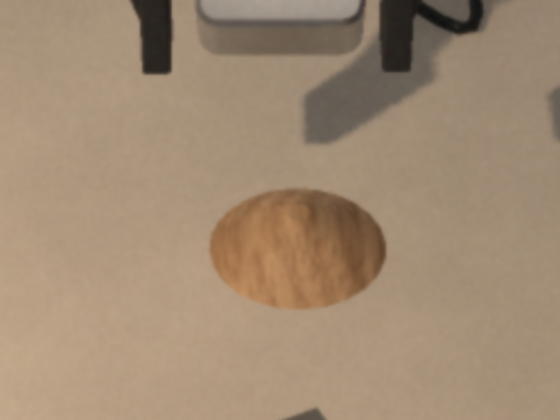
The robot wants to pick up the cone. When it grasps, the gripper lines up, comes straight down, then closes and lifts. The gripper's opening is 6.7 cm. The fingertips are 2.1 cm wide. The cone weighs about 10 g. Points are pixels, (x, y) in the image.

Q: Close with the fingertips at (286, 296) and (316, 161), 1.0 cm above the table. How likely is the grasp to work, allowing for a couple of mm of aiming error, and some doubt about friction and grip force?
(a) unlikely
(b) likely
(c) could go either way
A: a
